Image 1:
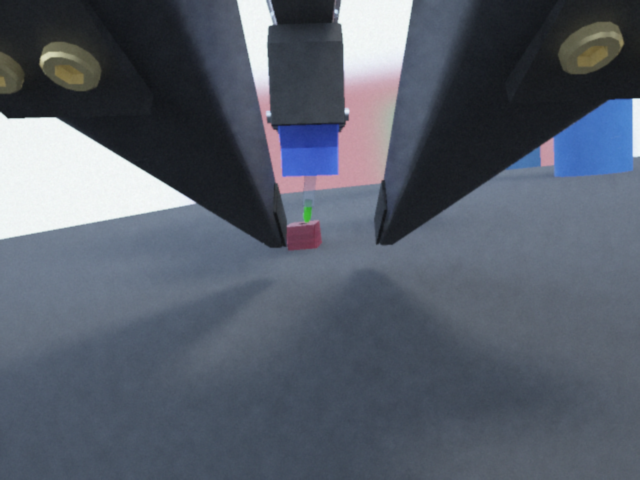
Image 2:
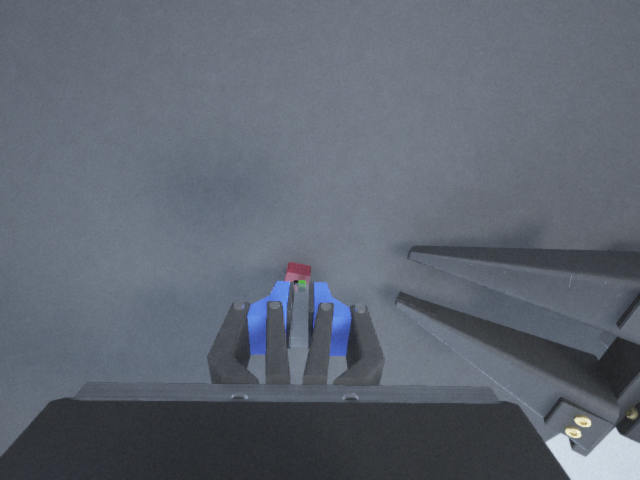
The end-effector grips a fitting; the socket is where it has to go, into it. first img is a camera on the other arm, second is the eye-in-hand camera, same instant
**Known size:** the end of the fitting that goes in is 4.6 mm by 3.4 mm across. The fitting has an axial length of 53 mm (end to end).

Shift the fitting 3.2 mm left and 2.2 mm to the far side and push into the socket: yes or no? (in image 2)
No. Swing the fitting's tail end 12 degrees to the far side, pivoting on its leading end. Turn it 10 degrees clockwise, as seen from its tail end. Then make that move, and push it straight in.
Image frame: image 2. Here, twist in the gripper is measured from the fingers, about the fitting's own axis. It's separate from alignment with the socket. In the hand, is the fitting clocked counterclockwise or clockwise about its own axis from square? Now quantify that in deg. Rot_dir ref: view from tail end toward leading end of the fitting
Hard to tell from this view: probably between 12 degrees clockwise and 19 degrees counterclockwise. I'd look again from closer, or from another side.
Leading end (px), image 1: [306, 222]
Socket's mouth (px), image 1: [302, 223]
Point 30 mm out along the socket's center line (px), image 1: [294, 157]
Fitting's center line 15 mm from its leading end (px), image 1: [309, 188]
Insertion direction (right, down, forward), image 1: [0.11, 0.98, 0.16]
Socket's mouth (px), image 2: [296, 282]
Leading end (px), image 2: [302, 281]
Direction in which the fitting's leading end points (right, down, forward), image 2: [-0.04, -0.33, 0.94]
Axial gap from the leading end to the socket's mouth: 0.8 mm
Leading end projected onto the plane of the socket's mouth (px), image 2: [302, 280]
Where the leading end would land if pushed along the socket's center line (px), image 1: [307, 223]
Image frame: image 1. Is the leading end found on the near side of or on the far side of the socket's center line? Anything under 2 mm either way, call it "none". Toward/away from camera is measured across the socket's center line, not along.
Near side
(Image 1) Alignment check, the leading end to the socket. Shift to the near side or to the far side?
Far side
